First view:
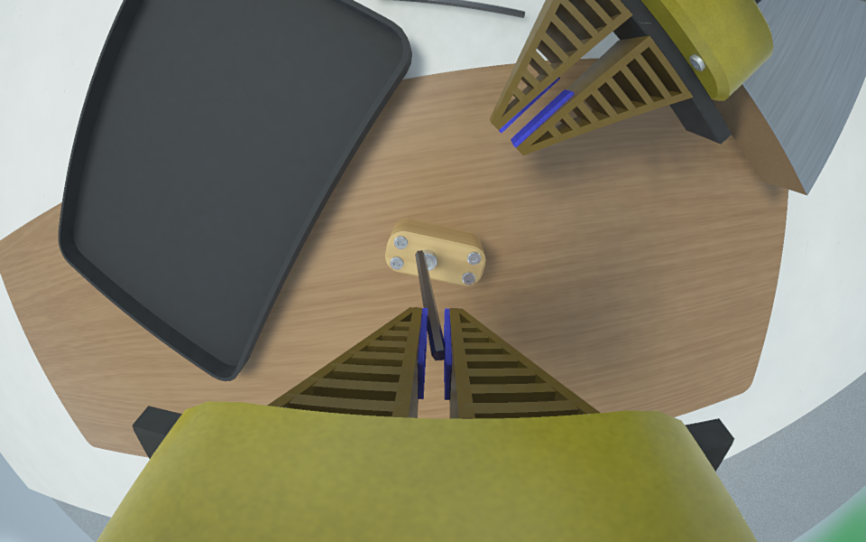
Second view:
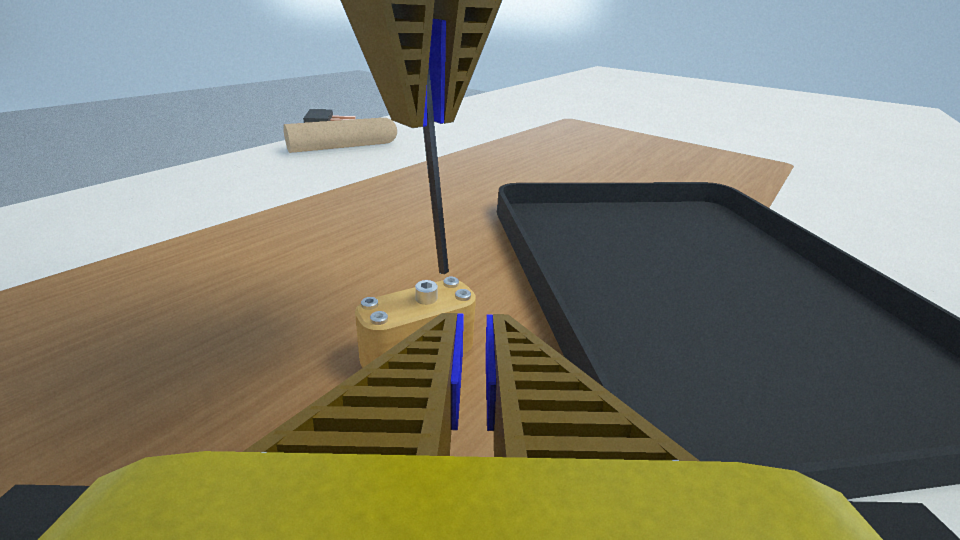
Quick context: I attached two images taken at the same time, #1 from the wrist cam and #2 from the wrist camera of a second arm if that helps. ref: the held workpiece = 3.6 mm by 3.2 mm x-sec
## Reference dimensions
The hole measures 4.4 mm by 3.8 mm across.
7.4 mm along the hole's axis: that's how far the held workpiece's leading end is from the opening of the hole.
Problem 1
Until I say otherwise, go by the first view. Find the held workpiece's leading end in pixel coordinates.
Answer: [419, 254]

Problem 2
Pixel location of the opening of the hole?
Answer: [427, 262]

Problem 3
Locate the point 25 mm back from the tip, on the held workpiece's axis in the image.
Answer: [425, 282]

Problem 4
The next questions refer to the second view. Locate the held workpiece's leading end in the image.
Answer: [443, 271]

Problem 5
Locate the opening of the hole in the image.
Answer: [426, 285]

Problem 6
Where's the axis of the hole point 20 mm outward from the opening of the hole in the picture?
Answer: [426, 232]

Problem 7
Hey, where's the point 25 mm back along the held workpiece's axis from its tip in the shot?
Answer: [436, 202]

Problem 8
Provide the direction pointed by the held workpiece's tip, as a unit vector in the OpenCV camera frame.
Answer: [0.05, 0.83, 0.55]

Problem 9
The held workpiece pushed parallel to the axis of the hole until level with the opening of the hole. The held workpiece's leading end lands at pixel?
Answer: [443, 290]

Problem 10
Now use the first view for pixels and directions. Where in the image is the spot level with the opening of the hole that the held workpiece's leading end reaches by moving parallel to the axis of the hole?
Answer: [420, 248]

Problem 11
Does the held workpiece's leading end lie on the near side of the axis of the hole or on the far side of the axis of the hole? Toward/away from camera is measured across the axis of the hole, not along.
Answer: Near side

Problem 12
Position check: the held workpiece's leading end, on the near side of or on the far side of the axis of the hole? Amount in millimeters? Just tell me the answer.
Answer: Near side, 5.8 mm

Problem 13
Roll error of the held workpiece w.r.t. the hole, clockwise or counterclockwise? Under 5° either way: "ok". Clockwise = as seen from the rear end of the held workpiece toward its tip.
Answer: Counterclockwise

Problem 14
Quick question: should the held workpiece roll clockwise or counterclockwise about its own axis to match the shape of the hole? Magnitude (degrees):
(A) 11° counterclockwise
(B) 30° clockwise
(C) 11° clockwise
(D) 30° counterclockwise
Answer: C

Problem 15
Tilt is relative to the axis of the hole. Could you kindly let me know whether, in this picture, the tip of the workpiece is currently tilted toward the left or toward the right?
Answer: The tip is tilted toward the left.

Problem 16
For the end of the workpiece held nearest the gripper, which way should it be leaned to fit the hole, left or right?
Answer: left

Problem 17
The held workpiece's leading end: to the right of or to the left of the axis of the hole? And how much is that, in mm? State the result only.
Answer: Left, 3.2 mm

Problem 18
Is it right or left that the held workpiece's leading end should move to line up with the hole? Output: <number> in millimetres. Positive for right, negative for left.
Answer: +3.2
